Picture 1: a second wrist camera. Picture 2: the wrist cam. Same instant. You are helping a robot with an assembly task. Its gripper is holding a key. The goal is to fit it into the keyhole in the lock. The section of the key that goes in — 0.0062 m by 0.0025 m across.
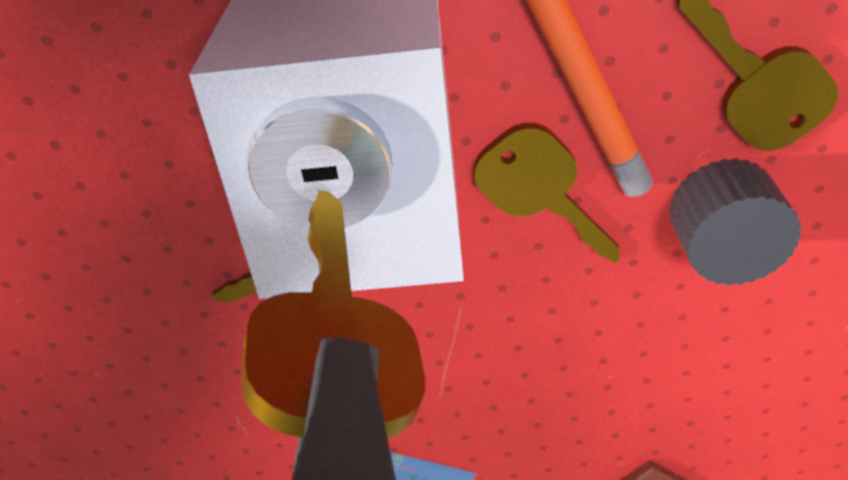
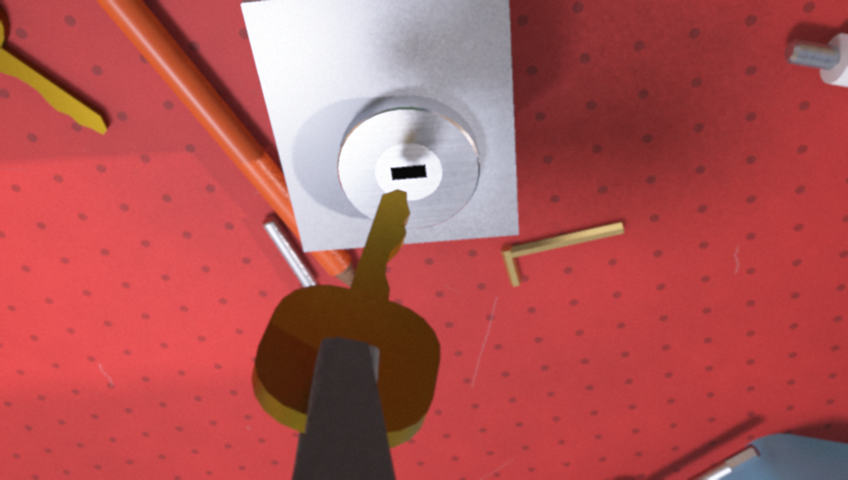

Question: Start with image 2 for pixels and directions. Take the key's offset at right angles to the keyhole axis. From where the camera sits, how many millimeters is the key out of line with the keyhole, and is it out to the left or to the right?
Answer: 1.2 mm, to the left
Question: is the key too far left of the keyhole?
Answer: yes
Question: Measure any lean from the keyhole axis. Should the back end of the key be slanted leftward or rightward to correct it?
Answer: It should be slanted rightward.
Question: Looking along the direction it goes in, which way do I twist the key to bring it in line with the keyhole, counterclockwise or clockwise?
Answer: Twist it 21° counterclockwise.
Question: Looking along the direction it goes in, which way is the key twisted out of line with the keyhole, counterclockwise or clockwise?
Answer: It's twisted 21° clockwise out of line.
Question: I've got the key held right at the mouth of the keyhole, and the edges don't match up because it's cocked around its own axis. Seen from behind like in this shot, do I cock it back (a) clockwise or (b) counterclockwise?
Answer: b
